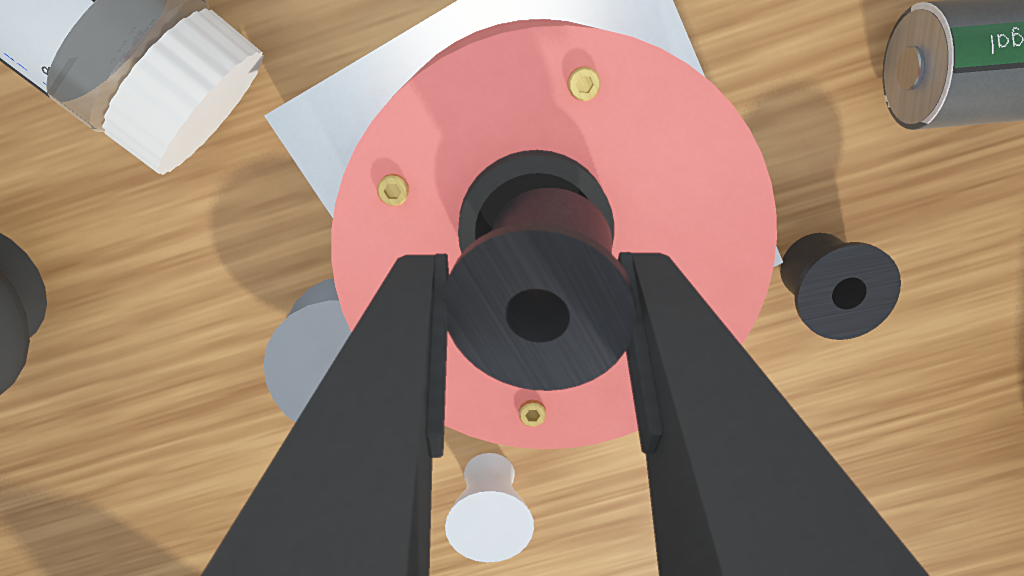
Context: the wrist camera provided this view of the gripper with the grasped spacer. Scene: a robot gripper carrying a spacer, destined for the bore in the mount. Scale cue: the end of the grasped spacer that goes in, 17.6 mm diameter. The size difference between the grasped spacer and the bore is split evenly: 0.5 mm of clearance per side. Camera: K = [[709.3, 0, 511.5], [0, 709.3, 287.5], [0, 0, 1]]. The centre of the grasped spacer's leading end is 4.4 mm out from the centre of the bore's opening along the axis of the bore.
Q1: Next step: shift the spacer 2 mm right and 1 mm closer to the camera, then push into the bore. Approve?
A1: No. That move goes the wrong way. Tilt the spacer's rear end 12° right and 8° closer to the camera, pivoting on its leading end. Shift the spacer 2 mm left and 1 mm closer to the camera. Then slide it straight in.
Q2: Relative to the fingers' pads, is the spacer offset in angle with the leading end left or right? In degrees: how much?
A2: 10° right
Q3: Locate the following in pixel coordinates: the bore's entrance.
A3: x=536, y=234
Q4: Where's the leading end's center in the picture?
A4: x=551, y=243
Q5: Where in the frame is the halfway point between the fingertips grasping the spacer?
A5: x=532, y=264
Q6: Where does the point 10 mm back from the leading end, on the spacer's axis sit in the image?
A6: x=544, y=279
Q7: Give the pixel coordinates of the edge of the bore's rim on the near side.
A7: x=522, y=175
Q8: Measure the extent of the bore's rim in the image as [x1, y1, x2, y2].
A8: [475, 173, 597, 290]
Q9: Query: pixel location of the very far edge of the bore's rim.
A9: x=550, y=289
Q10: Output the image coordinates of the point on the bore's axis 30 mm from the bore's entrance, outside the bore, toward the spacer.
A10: x=554, y=315
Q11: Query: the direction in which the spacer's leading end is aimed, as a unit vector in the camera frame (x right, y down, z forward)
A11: [0.14, -0.53, 0.84]
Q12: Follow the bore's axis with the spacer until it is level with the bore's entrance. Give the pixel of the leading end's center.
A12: x=548, y=234
